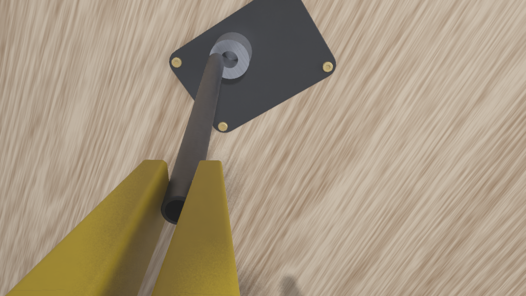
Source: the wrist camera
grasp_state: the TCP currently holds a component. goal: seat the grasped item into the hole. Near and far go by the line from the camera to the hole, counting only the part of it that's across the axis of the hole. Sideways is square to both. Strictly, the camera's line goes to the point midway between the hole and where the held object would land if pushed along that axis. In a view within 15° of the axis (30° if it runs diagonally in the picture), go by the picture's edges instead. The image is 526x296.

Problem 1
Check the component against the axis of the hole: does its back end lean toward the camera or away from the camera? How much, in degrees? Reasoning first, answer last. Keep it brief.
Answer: If it were straight, the component would be seen about 19° from end-on
It's seen about 16° from end-on
Its back end leans 19 - 16 = 3° toward the camera, so its tip points away from the camera
Final answer: Toward, 3°

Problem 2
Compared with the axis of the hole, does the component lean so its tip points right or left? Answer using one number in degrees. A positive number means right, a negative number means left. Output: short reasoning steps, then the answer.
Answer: Tip at (216, 61)
50 mm back along its center line: (207, 94)
If it were straight, that would be at (197, 96)
The difference has a component of 8.2 px right
At about 2.47 px/mm, that's 8.2 / 2.47 = 3.3 mm
Its back end leans asin(3.3 / 50) = 4° that way, so its tip points left
Final answer: -4

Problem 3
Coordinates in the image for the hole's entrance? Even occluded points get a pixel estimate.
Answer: (229, 59)

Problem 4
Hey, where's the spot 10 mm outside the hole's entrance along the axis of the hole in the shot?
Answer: (226, 65)

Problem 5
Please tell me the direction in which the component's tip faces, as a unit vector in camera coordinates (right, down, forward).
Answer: [-0.02, -0.44, 0.90]

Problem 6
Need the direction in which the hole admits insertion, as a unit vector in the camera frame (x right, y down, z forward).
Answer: [0.06, -0.45, 0.89]

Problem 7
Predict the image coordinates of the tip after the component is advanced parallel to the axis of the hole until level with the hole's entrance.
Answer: (218, 56)
